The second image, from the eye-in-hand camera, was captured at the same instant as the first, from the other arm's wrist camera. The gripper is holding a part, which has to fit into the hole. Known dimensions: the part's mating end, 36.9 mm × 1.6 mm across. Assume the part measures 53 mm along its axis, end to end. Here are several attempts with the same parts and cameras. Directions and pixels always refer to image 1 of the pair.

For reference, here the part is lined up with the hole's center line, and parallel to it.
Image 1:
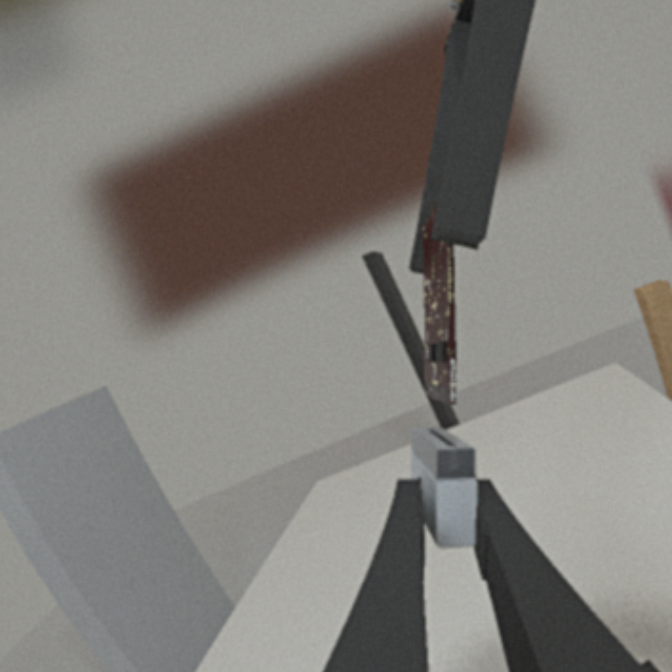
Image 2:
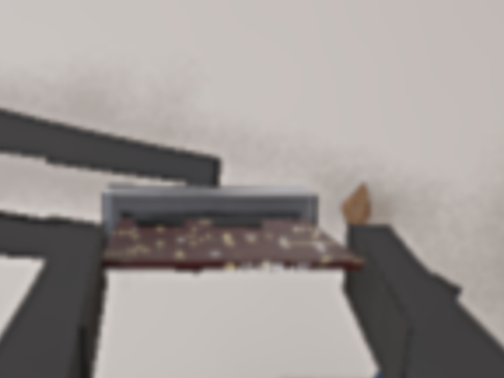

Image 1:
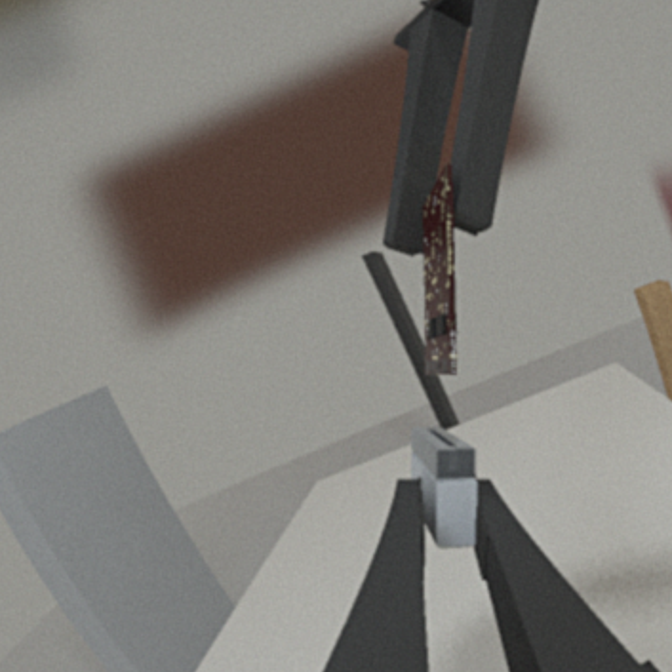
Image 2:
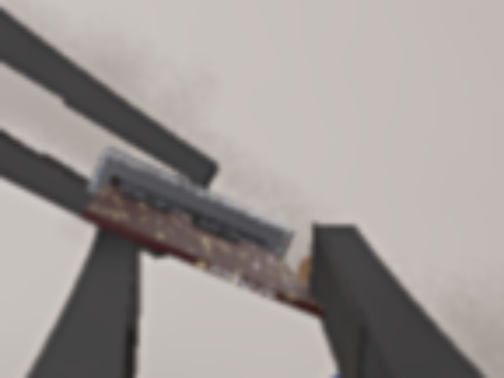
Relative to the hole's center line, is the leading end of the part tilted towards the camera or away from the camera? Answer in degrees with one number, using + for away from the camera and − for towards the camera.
0
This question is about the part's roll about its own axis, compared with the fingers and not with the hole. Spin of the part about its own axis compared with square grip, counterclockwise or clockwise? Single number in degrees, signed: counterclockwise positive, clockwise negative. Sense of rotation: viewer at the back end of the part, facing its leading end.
-23
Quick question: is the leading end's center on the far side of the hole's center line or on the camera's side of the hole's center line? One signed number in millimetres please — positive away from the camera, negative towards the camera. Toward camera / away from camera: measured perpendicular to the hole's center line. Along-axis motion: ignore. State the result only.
0
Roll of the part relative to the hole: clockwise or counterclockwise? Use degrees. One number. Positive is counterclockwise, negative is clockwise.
0
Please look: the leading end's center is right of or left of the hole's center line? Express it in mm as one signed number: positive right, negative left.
0
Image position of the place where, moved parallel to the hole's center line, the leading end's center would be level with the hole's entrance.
[439, 436]

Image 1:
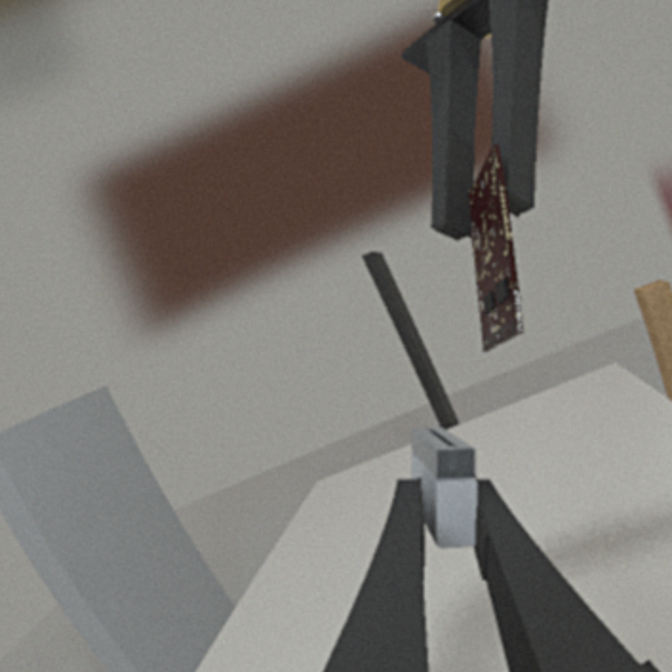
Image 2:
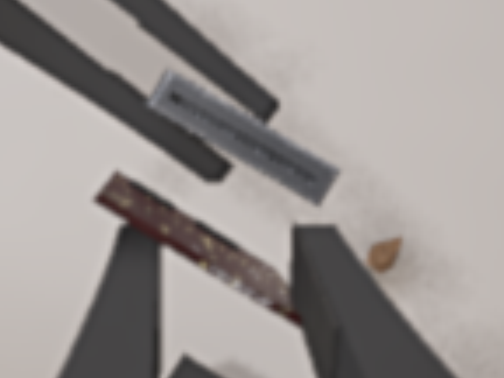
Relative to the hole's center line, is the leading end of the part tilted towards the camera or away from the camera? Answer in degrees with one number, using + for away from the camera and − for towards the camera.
-5
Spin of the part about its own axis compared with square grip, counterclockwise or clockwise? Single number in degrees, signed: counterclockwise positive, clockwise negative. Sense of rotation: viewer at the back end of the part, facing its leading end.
-32
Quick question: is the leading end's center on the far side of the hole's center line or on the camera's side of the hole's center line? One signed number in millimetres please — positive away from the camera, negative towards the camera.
+5
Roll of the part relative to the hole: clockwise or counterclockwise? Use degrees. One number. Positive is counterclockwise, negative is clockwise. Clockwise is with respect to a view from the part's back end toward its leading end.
-2
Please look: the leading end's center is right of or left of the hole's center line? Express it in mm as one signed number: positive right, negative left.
+17
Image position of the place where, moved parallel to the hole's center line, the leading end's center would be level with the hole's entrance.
[501, 433]

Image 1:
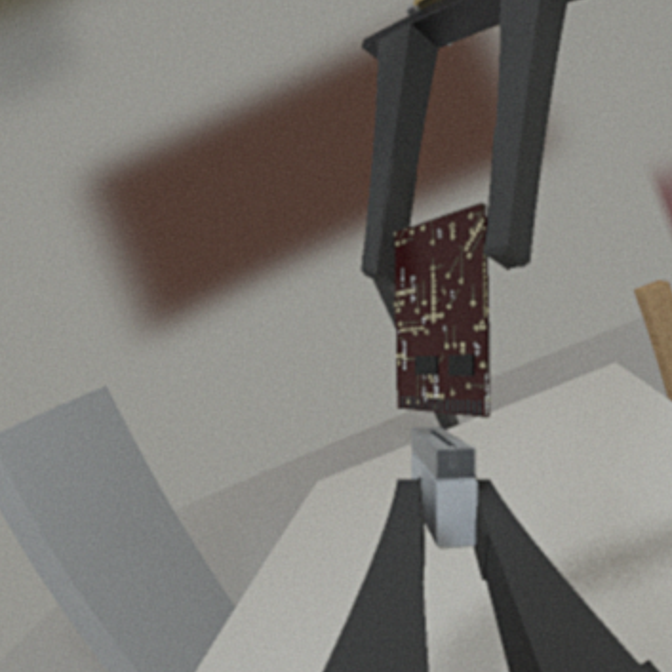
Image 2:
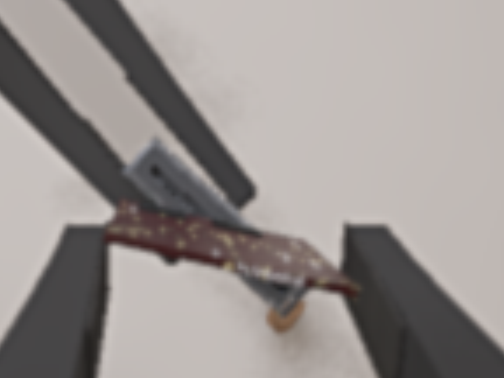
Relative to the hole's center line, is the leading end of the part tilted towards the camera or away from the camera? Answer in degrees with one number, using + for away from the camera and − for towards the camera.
0
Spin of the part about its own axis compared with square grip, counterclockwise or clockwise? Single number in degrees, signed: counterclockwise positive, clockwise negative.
-12
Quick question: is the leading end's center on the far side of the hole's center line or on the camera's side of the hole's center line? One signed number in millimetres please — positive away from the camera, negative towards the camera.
-3
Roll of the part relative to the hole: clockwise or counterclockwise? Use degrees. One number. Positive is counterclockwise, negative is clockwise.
+29
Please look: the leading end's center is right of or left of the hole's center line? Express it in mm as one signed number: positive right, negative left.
0
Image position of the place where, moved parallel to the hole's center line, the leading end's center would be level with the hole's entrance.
[439, 437]
